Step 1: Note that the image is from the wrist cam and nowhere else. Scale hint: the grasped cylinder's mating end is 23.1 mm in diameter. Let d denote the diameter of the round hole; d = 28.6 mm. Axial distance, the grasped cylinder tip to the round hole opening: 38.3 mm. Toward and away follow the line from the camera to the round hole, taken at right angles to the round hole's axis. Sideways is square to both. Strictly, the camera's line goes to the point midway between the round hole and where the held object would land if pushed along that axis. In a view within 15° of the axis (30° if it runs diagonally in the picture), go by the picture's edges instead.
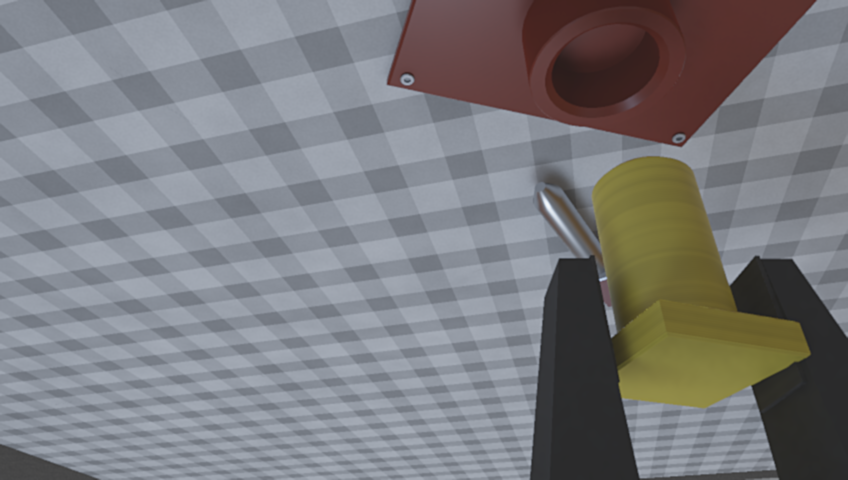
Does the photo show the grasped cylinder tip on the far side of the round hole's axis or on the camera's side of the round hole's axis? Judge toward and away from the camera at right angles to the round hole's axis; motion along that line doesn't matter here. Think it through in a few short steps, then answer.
Tip at [640, 183], round hole at [606, 73]
Gap along the axis ≈ 38.3 mm
Pushed straight in, it lands at [610, 74]
Its miss has a component of 1.9 px away from the camera
Scale that way ≈ 2.72 px/mm
Offset = 1.9 / 2.72 = 0.7 mm
So: far side
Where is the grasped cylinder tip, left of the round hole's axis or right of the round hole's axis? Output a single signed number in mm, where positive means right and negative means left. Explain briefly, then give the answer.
Tip at [640, 183], round hole at [606, 73]
Gap along the axis ≈ 38.3 mm
Pushed straight in, it lands at [610, 74]
Its miss has a component of 4.7 px right
Scale that way ≈ 3.95 px/mm
Offset = 4.7 / 3.95 = 1.2 mm
So: +1.2
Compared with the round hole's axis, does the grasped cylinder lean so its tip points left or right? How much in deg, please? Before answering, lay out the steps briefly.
Tip at [640, 183]
30 mm back along its center line: [668, 294]
If it were straight, that would be at [671, 294]
The difference has a component of 2.8 px left
At about 5.14 px/mm, that's 2.8 / 5.14 = 0.5 mm
Its back end leans asin(0.5 / 30) = 1° that way, so its tip points right
So: 1° right
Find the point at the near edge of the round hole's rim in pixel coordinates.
[595, 33]
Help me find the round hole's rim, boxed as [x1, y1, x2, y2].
[552, 29, 661, 112]
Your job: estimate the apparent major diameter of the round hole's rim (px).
113
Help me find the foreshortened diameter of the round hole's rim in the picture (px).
78
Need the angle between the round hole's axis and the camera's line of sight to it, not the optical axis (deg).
43
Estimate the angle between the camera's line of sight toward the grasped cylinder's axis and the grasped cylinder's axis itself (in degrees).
53
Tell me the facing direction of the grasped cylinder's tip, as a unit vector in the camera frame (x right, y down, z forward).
[0.02, -0.83, 0.56]
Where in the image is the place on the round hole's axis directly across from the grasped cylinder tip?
[635, 183]
